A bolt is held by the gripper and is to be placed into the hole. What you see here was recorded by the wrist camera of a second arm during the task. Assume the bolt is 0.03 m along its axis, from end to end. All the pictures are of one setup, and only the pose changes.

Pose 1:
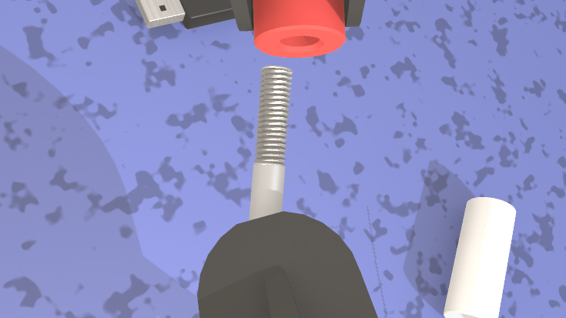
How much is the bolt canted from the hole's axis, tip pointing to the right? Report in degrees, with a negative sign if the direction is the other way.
6
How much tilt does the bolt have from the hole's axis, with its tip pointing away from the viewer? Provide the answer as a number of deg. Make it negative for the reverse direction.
-2
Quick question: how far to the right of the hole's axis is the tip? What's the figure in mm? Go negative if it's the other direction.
-3.7
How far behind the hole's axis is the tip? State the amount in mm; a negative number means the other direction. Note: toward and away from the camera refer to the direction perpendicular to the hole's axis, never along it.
-0.4
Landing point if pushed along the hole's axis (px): x=276, y=44

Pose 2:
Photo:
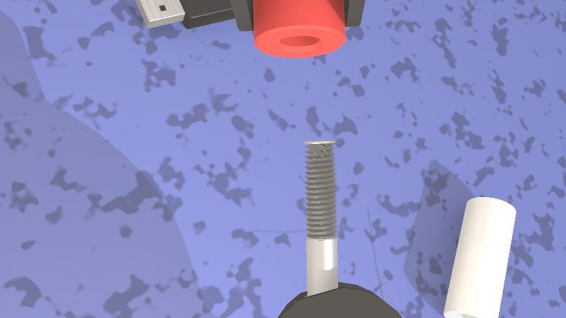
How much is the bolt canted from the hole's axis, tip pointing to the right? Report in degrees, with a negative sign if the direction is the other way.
1
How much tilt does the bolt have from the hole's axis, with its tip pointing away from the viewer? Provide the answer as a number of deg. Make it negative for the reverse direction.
-11
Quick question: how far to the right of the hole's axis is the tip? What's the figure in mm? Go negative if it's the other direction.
2.5
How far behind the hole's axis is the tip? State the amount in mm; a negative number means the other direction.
0.1
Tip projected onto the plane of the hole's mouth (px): x=315, y=43
